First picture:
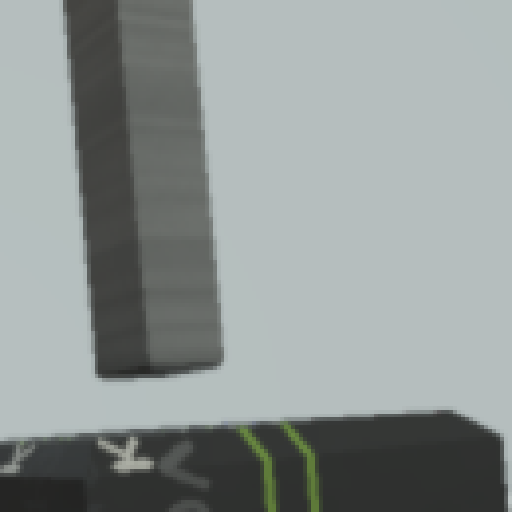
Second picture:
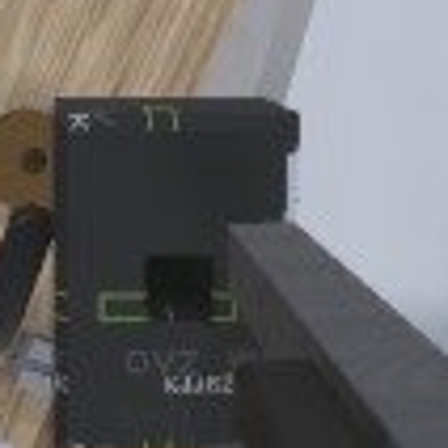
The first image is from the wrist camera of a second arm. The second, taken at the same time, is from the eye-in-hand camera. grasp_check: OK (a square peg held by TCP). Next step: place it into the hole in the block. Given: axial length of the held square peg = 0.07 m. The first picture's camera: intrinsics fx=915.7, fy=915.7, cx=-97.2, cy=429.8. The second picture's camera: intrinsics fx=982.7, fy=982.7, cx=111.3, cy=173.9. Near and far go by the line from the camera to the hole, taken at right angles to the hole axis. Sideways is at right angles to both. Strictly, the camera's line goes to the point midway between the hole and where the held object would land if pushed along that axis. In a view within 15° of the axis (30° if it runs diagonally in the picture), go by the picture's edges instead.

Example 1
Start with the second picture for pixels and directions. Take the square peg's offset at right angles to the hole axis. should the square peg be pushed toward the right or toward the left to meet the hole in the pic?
toward the left

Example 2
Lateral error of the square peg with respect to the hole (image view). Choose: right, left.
Right

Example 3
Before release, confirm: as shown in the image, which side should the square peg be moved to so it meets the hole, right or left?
Left
